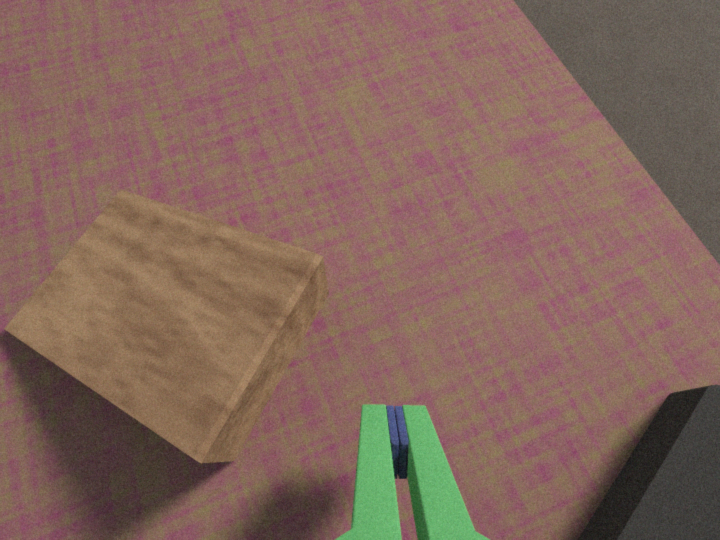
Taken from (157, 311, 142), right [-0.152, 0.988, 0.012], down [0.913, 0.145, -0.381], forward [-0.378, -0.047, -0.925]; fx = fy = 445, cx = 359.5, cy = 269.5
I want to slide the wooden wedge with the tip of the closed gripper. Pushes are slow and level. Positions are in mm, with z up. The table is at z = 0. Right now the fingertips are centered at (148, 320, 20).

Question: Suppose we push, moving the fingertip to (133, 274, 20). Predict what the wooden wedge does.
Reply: It slides along with almost no turn.
